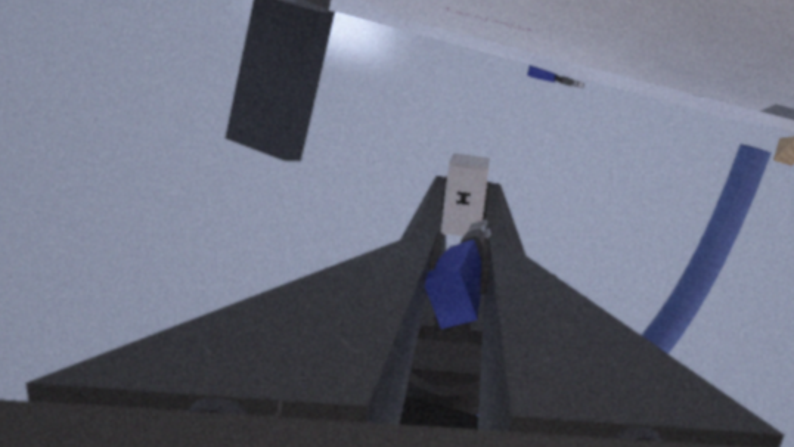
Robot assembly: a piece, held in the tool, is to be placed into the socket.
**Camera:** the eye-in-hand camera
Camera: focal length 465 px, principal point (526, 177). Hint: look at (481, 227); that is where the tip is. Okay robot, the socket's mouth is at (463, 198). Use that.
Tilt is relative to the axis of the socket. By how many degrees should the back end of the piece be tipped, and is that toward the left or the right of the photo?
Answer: 6°, toward the right.

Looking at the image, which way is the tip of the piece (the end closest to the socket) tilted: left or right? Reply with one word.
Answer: right

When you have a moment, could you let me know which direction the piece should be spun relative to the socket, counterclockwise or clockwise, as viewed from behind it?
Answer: Clockwise

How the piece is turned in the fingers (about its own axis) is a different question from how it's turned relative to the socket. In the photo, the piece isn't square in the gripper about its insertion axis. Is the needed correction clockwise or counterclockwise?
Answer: Clockwise

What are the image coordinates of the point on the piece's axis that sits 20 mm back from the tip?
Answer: (469, 254)

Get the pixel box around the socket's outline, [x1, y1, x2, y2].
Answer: [455, 191, 470, 205]

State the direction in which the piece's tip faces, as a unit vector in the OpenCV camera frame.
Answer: [0.06, -0.25, 0.97]

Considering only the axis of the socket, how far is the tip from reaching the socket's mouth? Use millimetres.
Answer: 24.2 mm

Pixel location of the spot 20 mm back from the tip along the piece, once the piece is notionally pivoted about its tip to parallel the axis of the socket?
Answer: (477, 255)

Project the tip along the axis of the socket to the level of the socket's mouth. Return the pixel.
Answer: (484, 202)

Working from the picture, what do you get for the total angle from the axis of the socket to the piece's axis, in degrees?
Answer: 6
